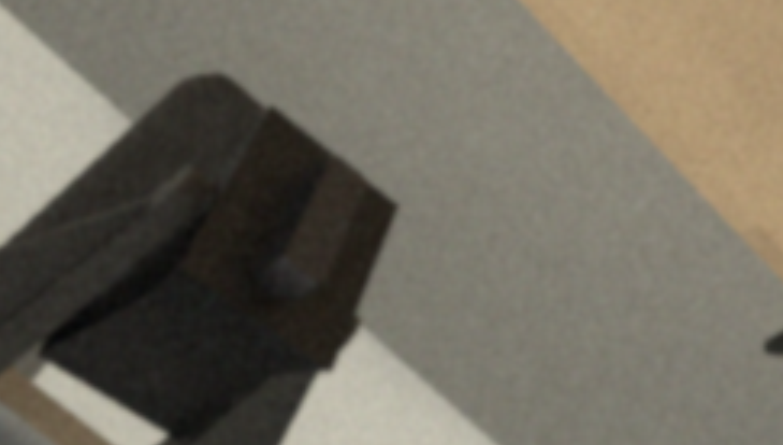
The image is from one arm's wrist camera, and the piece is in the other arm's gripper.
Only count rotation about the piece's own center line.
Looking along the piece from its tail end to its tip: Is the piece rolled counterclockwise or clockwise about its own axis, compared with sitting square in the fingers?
clockwise
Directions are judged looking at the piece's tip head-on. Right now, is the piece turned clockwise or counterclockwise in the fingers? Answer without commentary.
counterclockwise
